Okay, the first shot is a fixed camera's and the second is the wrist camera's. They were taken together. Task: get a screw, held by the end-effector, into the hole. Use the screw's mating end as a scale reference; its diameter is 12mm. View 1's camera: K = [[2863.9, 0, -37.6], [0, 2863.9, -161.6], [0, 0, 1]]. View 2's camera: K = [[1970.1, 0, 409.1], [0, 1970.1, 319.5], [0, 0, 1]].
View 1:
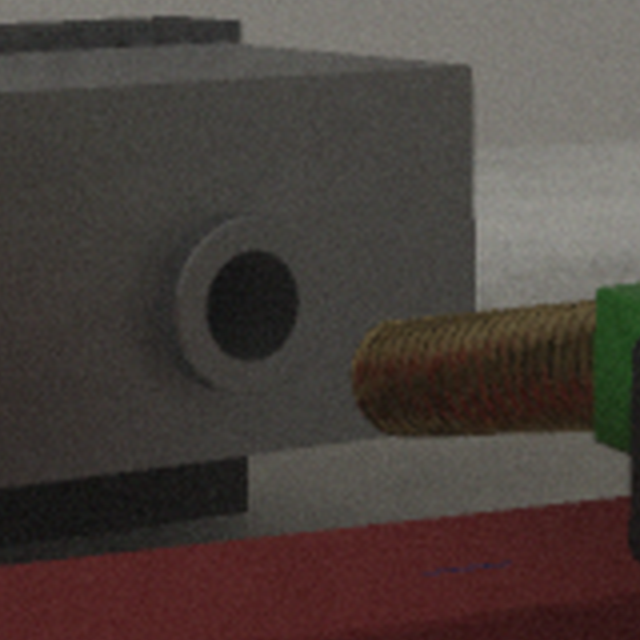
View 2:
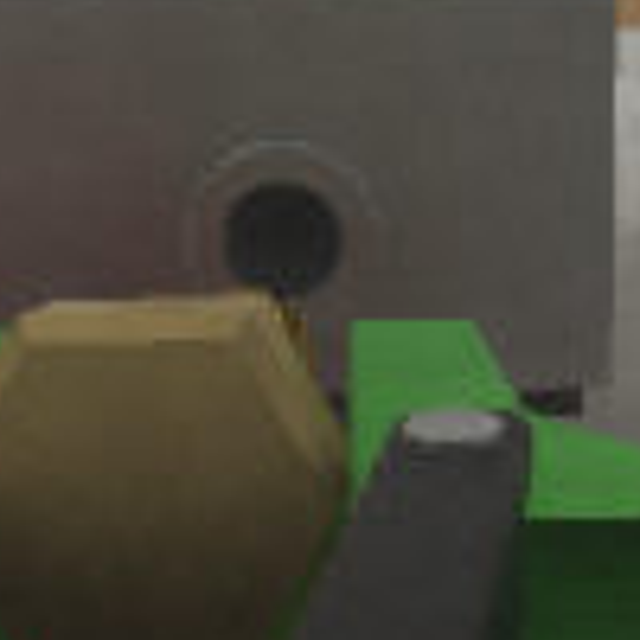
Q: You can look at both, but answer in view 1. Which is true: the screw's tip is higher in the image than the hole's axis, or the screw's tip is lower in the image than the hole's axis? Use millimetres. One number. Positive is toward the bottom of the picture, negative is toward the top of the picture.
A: 4
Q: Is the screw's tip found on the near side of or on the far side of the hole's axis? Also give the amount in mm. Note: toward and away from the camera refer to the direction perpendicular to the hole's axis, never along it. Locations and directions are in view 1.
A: Near side, 1 mm
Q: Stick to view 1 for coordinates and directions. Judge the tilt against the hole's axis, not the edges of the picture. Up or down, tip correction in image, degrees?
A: Up 11°
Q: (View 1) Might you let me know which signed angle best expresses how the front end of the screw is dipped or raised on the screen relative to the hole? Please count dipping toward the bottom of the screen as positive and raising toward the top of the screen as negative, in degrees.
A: +11°
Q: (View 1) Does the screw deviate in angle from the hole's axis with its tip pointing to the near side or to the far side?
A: Far side
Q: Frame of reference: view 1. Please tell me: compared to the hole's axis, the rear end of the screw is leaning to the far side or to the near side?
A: Near side
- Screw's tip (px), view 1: [396, 379]
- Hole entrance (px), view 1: [252, 306]
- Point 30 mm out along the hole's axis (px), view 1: [419, 345]
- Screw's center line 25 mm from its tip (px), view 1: [553, 368]
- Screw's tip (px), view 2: [249, 356]
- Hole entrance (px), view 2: [282, 241]
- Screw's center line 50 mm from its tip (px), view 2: [194, 433]
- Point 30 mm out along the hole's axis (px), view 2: [267, 321]
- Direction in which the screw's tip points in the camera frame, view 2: [-0.01, -0.08, 1.00]
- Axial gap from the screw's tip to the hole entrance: 29 mm
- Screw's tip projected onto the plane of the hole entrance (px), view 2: [265, 275]
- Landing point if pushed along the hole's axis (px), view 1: [239, 339]
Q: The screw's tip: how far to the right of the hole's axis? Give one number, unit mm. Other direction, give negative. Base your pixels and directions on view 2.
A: -2
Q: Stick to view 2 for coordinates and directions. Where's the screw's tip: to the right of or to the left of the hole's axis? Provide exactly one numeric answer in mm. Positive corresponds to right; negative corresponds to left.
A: -2
